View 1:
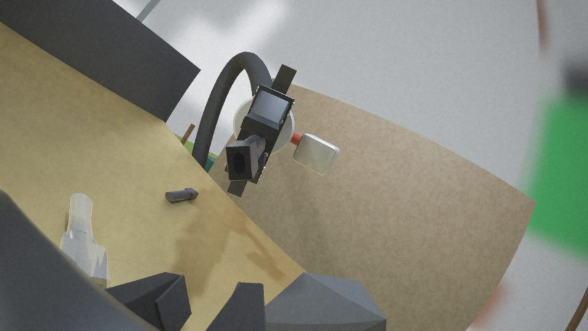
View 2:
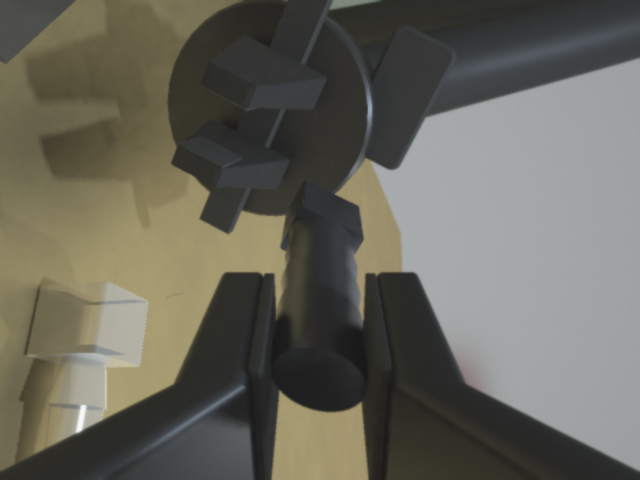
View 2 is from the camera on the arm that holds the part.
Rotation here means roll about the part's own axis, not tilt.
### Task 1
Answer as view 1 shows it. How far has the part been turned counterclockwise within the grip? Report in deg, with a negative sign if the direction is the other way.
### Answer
27.1

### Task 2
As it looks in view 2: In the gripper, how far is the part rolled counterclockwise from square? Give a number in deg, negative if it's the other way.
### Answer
-27.1

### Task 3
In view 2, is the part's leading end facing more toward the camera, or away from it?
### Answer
away
